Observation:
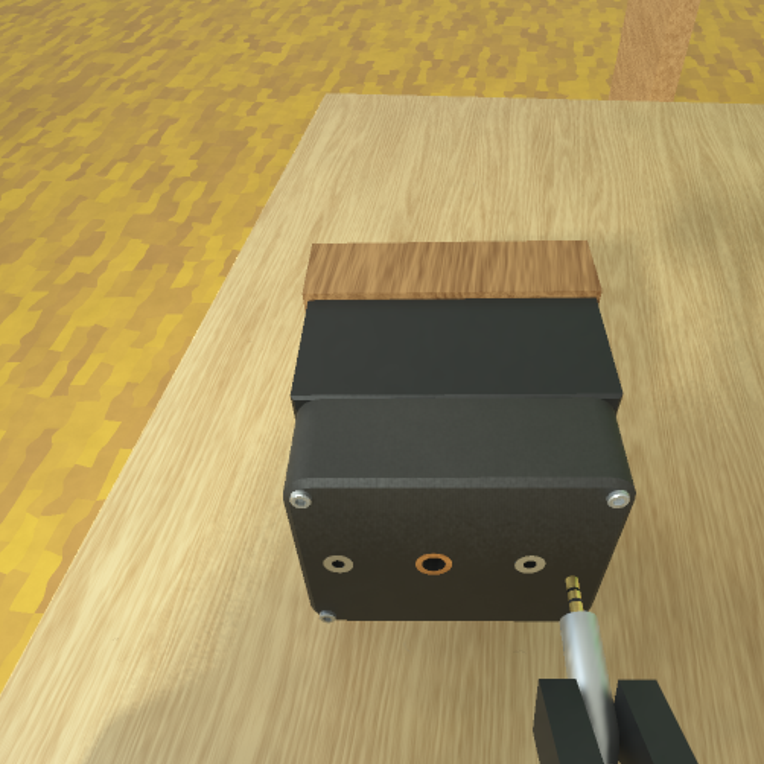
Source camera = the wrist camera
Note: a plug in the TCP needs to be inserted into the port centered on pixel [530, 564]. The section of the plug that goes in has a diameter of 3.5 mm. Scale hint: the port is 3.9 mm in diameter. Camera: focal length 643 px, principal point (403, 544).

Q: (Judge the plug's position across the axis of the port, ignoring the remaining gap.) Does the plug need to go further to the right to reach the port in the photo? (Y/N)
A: N
